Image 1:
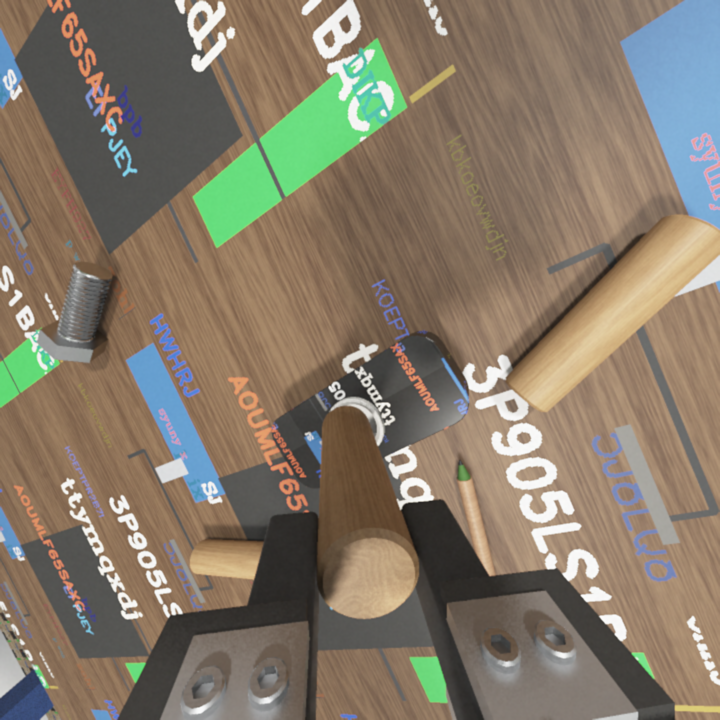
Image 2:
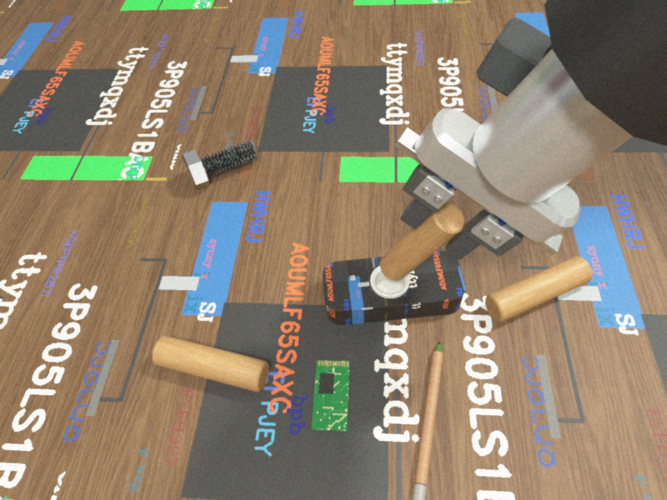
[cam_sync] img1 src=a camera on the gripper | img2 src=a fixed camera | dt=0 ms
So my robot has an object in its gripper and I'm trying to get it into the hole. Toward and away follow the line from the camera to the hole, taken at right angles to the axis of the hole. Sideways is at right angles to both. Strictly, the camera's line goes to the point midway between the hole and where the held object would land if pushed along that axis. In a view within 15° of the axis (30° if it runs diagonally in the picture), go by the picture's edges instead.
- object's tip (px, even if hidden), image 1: (346, 427)
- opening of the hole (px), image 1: (354, 427)
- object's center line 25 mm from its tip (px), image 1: (349, 452)
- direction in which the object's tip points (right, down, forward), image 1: [-0.10, -0.17, 0.98]
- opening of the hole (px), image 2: (390, 279)
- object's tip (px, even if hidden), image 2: (392, 267)
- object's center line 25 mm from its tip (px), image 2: (408, 253)
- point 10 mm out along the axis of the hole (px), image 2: (390, 271)
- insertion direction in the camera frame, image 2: [0.06, 0.59, 0.80]
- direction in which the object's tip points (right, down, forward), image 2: [-0.32, 0.40, 0.86]
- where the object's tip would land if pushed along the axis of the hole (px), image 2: (392, 274)
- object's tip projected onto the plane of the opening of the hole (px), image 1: (353, 419)

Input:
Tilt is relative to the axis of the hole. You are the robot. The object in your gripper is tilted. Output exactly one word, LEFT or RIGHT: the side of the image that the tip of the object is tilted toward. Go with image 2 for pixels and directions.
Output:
LEFT

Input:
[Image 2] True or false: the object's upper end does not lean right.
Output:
false

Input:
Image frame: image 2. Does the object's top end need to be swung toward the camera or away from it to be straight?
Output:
The top end needs to be swung away from the camera.

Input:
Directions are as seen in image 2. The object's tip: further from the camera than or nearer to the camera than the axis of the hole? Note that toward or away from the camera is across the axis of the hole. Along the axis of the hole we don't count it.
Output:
further

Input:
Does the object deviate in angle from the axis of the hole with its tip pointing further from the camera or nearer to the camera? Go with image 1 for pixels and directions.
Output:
further
